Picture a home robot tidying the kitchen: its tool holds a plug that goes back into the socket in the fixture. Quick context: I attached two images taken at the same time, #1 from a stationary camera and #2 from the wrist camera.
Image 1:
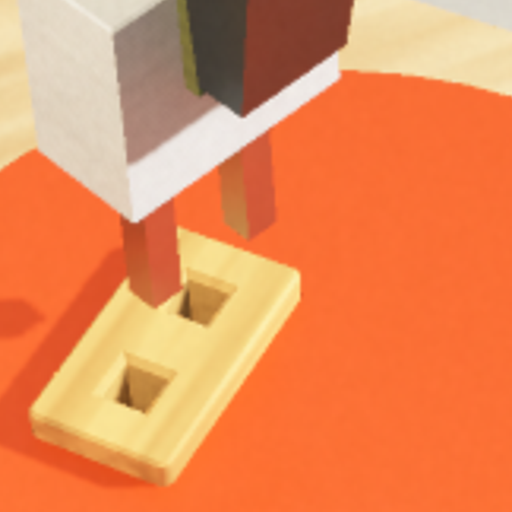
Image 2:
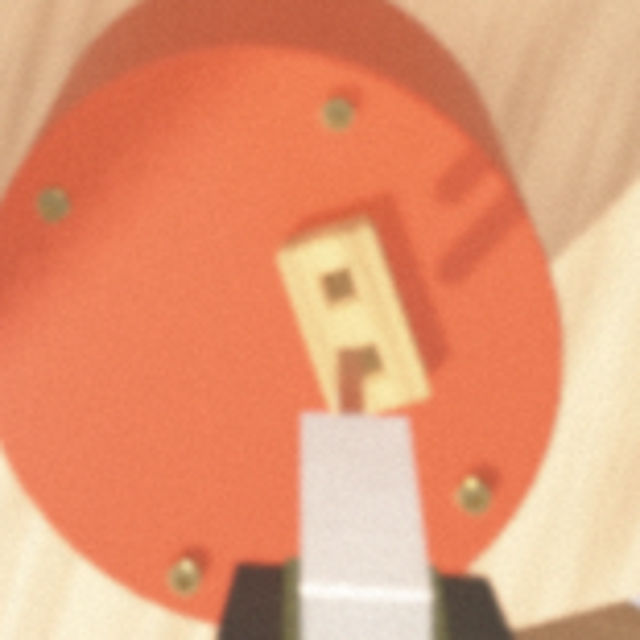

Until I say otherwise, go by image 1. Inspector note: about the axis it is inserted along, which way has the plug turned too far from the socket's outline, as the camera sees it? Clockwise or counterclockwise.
clockwise

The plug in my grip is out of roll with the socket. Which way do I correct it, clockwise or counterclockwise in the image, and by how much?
Counterclockwise, by 18.7°.

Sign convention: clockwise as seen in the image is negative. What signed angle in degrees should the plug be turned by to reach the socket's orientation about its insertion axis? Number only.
18.7

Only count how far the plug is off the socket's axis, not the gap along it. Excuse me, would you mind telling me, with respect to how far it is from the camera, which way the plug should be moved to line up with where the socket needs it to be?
Nearer the camera

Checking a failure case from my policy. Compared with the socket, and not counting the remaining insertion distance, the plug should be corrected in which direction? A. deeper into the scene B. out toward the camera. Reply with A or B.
B

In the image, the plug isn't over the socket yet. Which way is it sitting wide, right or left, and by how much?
Right, 4.3 mm

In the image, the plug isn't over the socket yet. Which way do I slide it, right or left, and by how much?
Left, 4.3 mm
